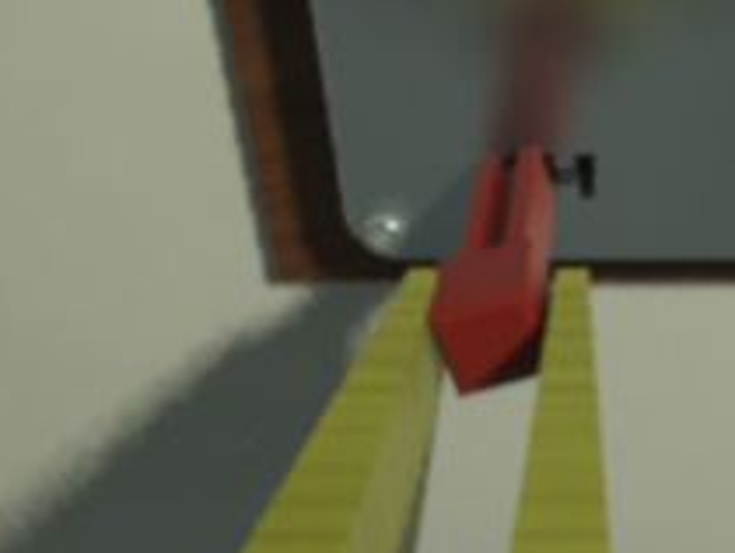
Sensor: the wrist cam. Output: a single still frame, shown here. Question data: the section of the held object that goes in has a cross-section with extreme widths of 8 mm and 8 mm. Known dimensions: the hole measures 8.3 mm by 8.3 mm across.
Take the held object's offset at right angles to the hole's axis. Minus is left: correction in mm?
6 mm

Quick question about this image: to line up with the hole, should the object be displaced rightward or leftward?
It should be displaced rightward.

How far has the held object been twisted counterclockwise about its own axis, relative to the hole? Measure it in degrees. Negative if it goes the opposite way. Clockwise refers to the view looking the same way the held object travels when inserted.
15

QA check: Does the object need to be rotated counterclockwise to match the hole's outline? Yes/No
No

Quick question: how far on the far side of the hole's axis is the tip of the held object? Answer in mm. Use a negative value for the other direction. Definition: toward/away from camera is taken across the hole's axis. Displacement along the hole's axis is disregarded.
-1

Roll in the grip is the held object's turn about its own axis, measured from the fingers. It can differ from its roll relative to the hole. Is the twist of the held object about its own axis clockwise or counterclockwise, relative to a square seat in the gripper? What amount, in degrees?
Counterclockwise, 16 deg

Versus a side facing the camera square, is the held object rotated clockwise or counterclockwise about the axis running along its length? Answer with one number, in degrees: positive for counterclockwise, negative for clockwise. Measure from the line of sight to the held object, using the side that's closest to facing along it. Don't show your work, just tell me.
25

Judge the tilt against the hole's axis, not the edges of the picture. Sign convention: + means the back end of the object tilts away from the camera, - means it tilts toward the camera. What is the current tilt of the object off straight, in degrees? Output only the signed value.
-10

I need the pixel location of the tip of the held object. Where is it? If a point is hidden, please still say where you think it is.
[517, 176]

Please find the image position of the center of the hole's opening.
[564, 178]

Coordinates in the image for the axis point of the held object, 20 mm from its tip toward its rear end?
[505, 255]

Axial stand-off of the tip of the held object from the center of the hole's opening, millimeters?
2 mm

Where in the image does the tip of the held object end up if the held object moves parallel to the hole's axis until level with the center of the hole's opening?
[518, 168]

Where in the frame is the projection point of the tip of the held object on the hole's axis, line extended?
[563, 187]

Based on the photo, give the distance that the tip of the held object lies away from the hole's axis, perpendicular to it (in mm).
6 mm
